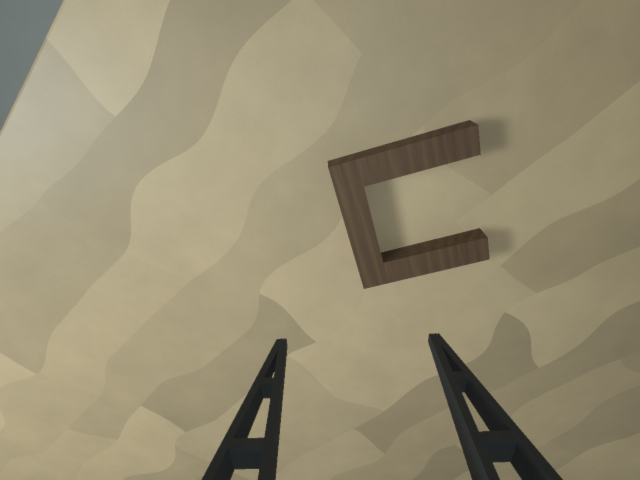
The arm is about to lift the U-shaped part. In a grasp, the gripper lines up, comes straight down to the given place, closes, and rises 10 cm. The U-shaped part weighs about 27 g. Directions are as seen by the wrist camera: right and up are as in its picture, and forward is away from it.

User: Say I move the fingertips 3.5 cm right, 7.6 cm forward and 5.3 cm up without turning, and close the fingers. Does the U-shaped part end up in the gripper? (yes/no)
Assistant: no
